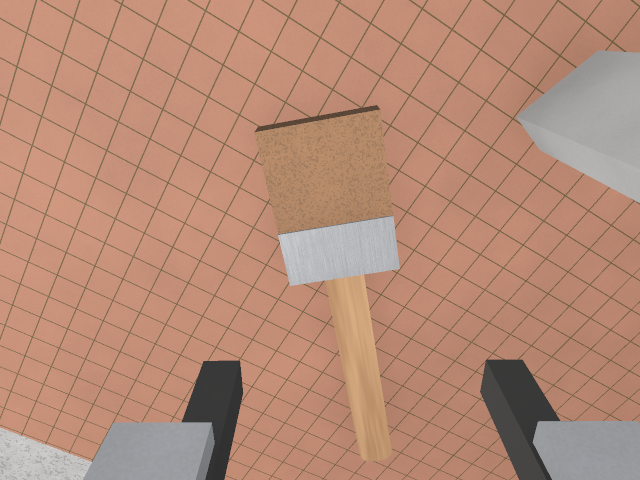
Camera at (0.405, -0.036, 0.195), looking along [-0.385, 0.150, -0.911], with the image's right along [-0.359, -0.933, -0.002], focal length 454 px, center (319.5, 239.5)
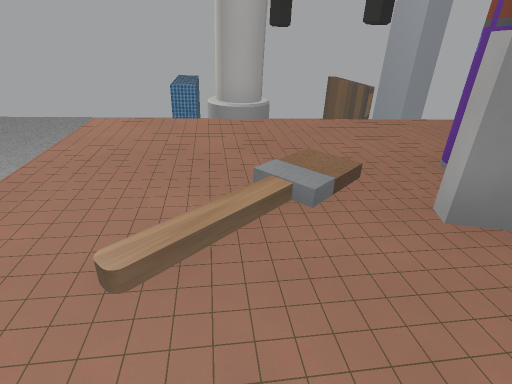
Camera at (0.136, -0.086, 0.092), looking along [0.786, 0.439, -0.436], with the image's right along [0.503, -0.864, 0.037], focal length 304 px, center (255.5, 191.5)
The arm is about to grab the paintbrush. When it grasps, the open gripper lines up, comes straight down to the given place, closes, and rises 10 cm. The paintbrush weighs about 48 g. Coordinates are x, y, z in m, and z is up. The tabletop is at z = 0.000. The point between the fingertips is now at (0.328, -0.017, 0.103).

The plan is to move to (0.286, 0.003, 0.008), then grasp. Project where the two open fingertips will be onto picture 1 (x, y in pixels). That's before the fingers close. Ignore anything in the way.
(272, 315) and (397, 315)

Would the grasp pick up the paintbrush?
Yes.

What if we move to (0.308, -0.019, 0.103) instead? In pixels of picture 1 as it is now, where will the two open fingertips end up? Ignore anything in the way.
(277, 425) and (502, 424)

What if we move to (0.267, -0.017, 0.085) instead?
(325, 469) and (504, 468)
